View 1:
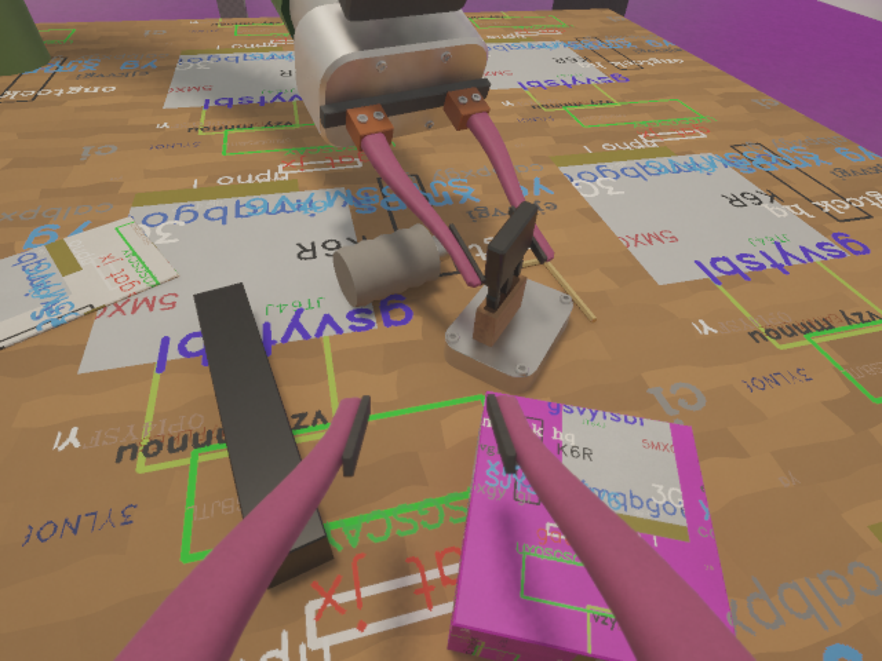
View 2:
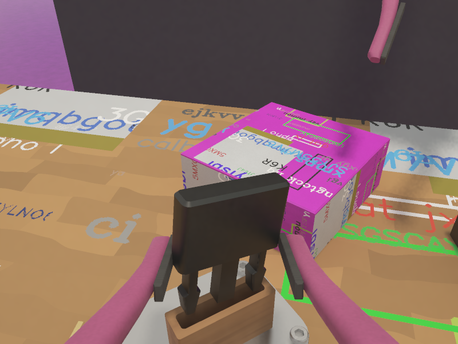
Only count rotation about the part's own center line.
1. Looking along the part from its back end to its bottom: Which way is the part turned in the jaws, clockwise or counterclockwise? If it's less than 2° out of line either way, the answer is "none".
Counterclockwise
